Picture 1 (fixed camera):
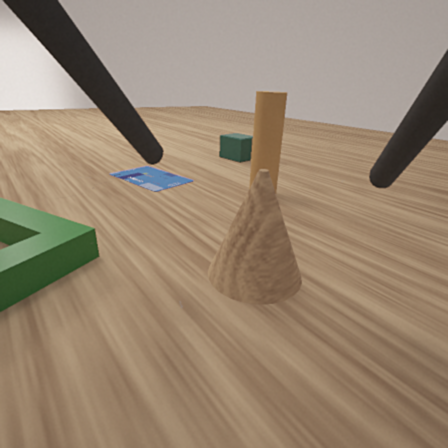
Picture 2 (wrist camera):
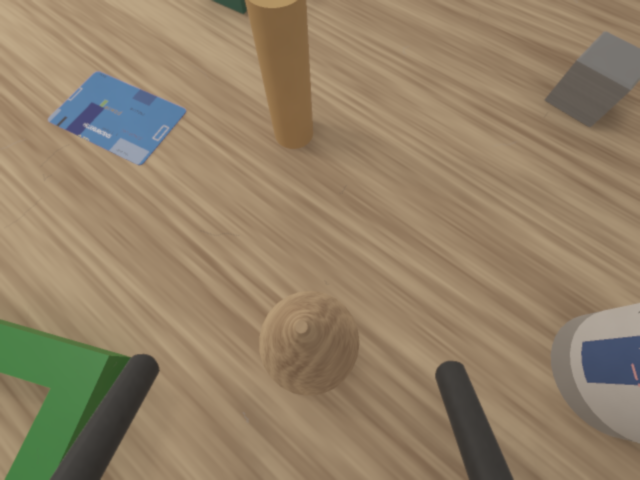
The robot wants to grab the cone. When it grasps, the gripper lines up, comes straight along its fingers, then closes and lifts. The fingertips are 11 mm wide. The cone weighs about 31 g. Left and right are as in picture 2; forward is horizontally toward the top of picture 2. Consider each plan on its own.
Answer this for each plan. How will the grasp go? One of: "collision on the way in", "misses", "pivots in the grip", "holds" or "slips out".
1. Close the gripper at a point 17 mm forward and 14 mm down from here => holds
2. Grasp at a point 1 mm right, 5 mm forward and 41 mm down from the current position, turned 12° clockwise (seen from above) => slips out
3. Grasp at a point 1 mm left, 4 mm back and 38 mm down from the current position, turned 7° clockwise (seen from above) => misses
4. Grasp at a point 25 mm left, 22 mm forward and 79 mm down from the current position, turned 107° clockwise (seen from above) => collision on the way in
